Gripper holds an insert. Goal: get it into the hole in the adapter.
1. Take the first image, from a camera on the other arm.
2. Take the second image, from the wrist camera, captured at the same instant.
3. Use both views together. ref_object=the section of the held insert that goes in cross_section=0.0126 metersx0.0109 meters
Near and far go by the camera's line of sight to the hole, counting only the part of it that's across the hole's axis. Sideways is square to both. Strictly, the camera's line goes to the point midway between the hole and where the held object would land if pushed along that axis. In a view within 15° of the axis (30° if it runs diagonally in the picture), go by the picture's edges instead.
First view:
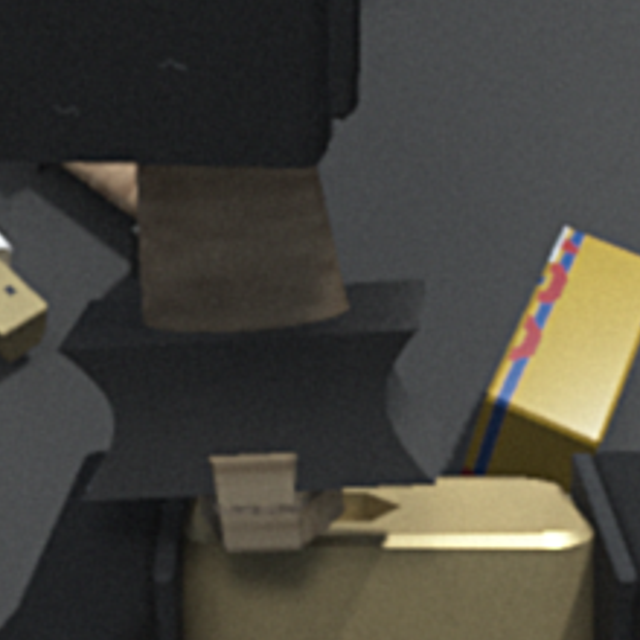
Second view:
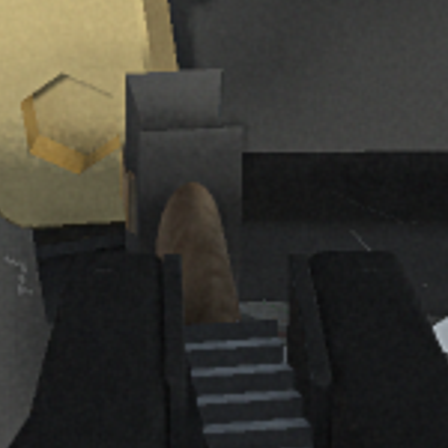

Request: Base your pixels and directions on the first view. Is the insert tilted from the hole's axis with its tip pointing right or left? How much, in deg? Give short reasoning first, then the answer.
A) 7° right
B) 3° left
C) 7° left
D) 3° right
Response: Tip at [273, 518]
20 mm back along its center line: [243, 302]
If it were straight, that would be at [273, 286]
The difference has a component of 28.0 px left
At about 11.81 px/mm, that's 28.0 / 11.81 = 2.4 mm
Its back end leans asin(2.4 / 20) = 7° that way, so its tip points right
Answer: A

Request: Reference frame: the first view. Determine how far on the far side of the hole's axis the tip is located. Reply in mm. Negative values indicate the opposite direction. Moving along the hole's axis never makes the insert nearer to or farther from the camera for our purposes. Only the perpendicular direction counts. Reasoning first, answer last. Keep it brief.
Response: The first view: tip at [273, 518], hole at [333, 506]
The second view: tip at [167, 165], hole at [70, 124]
Let g be the gap along the axis, d the offset away from the first view's camera, and s the offset to the right in the first view
s ≈ -5.4 mm
In the first view it looks -1.1 mm out along the axis: 0.97 g + 0.24 d = -1.1
In the second view it looks 12.2 mm across the axis (right is positive): -0.83 d - 0.56 s = 12.2
Solving: g = 1.6 mm, d = -11.1 mm
Answer: -11.1

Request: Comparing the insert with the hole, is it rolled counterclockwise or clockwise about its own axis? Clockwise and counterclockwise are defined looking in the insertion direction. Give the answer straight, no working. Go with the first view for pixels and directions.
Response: clockwise

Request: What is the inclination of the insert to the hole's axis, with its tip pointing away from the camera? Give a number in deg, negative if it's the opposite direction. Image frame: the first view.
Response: +15

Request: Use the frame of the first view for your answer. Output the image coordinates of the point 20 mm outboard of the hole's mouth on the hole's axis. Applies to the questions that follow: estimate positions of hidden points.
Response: [333, 291]

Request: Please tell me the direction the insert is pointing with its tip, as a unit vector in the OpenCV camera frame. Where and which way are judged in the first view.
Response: [0.12, 0.96, 0.24]

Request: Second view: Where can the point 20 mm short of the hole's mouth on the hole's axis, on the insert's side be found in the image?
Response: [32, 198]

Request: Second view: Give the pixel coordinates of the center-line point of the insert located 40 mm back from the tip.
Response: [221, 377]

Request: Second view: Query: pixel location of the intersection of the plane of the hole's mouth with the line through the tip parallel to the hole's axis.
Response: [169, 159]

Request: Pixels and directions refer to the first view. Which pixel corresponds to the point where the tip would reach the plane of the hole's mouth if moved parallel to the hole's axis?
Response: [273, 538]
